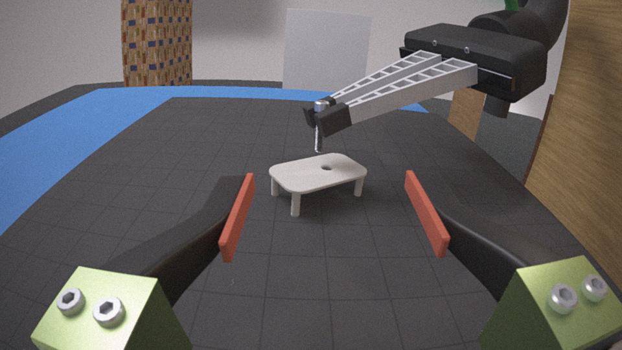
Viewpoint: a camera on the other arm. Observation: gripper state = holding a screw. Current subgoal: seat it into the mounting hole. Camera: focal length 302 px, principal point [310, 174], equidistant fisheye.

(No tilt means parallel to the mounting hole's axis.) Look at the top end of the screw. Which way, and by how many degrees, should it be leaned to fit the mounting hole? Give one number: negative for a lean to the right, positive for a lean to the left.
-2°
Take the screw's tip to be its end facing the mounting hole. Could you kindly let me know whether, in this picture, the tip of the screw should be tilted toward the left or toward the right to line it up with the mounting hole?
The tip should be tilted toward the left.
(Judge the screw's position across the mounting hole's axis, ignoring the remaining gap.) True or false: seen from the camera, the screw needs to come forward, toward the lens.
True
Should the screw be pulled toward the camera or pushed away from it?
pulled
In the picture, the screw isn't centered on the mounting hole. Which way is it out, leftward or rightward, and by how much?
Leftward, 6 mm
